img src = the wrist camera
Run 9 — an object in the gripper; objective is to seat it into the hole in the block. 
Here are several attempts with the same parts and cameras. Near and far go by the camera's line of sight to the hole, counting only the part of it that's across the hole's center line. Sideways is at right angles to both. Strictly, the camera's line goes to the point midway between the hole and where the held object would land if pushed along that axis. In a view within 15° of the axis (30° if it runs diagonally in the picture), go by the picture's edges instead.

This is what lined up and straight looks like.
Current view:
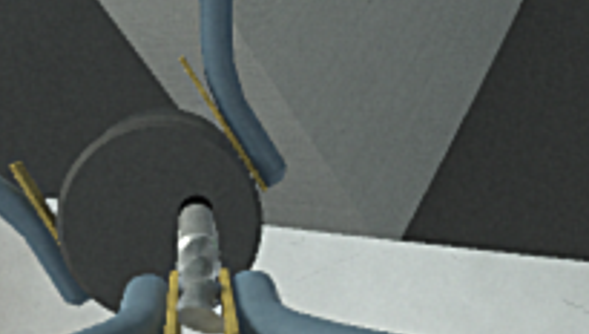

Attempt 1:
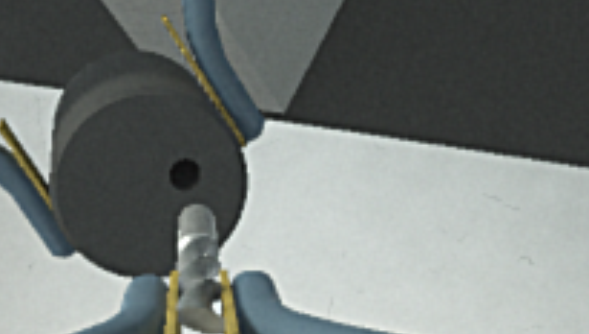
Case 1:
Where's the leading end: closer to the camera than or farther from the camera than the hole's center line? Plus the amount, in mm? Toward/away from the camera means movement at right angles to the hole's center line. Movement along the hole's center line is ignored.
2.7 mm farther
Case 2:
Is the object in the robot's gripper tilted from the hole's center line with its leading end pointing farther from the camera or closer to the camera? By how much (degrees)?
11° farther
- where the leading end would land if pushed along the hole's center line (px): (184, 189)
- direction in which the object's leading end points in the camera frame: [0.00, -0.08, 1.00]

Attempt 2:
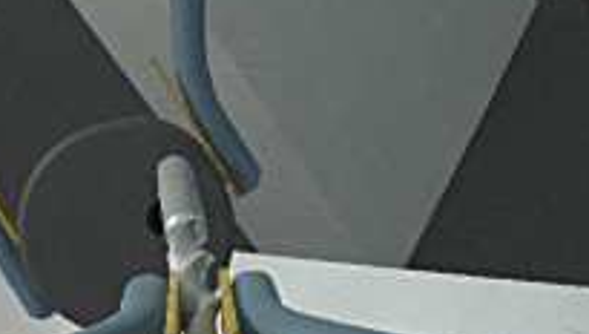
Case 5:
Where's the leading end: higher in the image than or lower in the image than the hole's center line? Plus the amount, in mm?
8.5 mm higher
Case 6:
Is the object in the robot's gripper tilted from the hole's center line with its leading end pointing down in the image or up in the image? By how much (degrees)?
12° up
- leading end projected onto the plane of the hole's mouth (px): (174, 171)
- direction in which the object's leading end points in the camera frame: [-0.07, -0.25, 0.97]

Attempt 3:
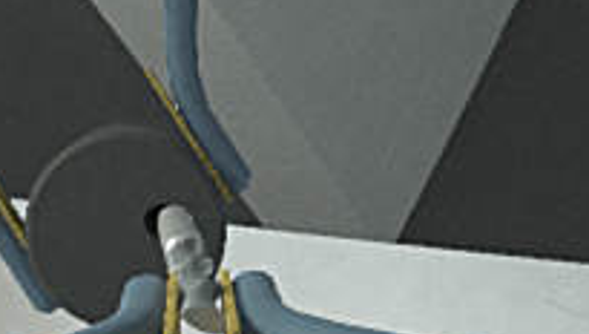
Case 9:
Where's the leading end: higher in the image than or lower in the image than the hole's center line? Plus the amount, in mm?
2.0 mm higher
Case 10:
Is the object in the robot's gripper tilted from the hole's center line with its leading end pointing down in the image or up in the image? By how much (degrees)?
0°
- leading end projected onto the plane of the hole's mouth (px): (175, 211)
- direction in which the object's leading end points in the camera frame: [-0.06, -0.07, 1.00]

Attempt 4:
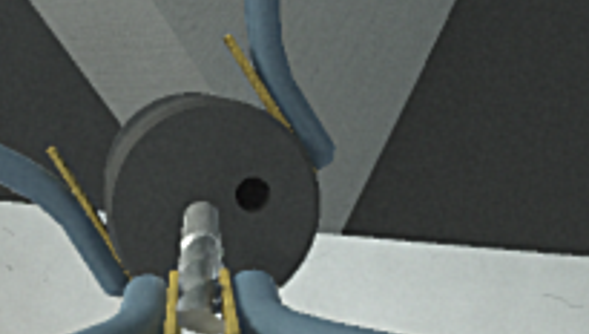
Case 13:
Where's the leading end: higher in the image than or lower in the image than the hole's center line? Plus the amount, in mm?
3.8 mm lower
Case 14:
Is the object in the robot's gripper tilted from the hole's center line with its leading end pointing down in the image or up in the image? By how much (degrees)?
1° up
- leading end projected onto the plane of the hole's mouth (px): (200, 216)
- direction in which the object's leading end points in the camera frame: [0.01, -0.09, 1.00]

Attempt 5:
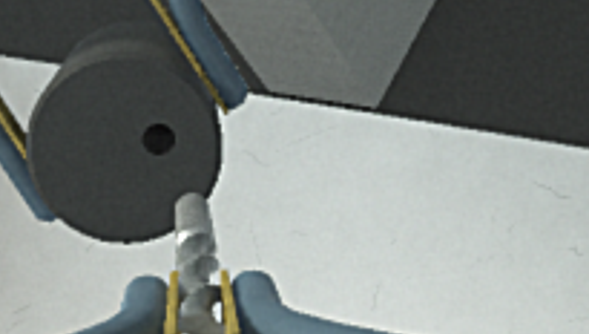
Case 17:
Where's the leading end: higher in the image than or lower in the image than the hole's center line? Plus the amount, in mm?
7.4 mm lower
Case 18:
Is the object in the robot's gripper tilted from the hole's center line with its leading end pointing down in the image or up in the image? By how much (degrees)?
7° down
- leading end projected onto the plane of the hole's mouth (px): (191, 176)
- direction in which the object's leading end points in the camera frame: [-0.01, -0.12, 0.99]

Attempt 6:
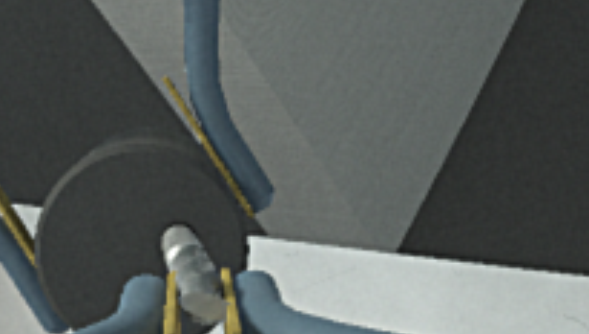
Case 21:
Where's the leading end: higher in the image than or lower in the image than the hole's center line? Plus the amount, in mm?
0.1 mm higher
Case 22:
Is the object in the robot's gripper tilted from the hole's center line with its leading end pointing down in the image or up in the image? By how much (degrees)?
4° down
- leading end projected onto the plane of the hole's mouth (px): (179, 240)
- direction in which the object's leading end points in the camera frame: [-0.05, 0.00, 1.00]
